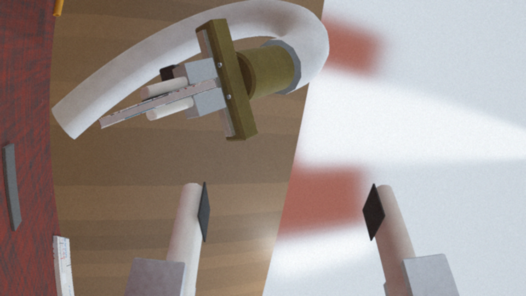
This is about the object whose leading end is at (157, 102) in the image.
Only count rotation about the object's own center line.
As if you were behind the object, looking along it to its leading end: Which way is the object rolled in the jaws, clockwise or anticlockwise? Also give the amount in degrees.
1° clockwise
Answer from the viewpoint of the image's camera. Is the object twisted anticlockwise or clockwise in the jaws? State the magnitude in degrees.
1° anticlockwise
